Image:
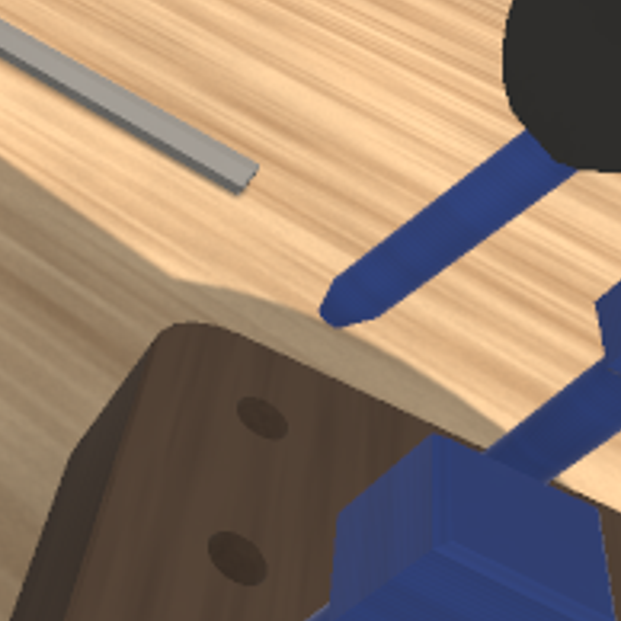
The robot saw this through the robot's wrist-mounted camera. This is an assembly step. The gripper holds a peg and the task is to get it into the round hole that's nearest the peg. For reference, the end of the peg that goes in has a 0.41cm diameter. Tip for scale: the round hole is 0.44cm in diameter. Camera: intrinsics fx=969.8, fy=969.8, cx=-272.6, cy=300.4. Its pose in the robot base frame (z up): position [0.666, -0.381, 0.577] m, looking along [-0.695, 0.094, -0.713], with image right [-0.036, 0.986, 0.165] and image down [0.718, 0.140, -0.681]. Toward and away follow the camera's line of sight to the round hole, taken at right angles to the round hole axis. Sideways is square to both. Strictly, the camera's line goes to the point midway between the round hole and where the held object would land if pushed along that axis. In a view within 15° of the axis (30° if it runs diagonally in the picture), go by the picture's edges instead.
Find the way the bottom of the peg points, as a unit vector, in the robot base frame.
[0.08, -0.34, -0.94]
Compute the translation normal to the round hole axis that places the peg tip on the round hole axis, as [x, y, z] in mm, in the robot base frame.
[1.5, 0.4, 0.0]
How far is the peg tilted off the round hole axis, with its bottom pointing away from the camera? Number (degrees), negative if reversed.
-18
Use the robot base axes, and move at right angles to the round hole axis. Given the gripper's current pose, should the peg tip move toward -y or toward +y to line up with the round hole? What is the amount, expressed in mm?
+y, 0.4 mm
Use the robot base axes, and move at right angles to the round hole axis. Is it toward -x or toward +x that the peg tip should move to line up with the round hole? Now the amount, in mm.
+x, 1.5 mm
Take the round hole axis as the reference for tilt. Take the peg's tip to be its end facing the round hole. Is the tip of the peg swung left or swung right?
It's swung left.
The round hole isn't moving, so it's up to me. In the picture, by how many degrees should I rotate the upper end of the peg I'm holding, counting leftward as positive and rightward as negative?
10°
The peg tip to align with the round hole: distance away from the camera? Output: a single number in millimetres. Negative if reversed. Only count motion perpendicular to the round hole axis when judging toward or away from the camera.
-0.7
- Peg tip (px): [328, 318]
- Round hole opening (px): [262, 417]
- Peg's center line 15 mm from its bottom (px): [515, 177]
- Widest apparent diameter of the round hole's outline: 59 px
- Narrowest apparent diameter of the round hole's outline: 33 px
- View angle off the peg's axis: 76°
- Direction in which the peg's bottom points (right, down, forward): [-0.49, 0.65, 0.58]
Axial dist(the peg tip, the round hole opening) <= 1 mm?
No
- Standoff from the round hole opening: 10.7 mm
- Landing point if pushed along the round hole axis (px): [251, 403]
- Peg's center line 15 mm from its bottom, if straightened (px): [466, 166]
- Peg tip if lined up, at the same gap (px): [340, 334]
